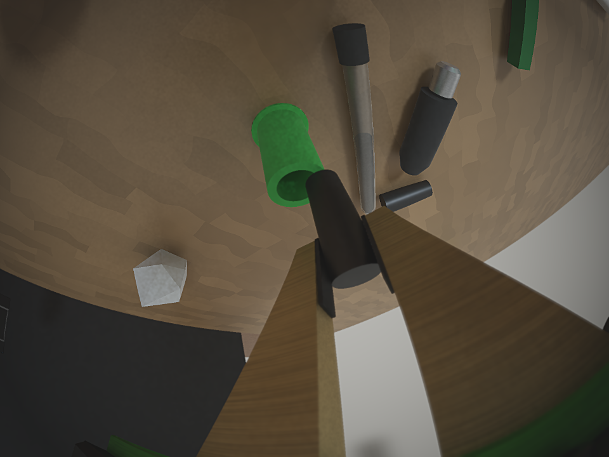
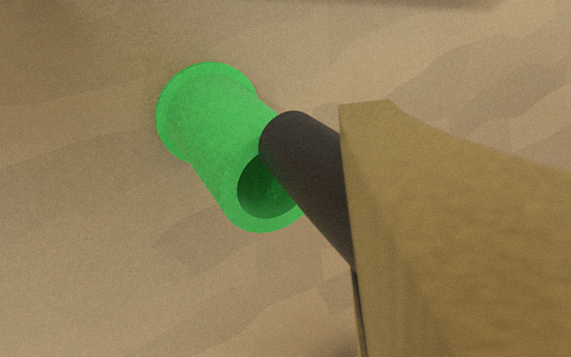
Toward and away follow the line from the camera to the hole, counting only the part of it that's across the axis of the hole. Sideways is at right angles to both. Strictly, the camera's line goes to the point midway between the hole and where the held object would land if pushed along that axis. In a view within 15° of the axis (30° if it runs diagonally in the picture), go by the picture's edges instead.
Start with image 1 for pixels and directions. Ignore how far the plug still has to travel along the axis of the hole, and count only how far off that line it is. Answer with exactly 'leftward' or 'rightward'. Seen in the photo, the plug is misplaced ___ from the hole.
rightward

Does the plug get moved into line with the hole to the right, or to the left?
left
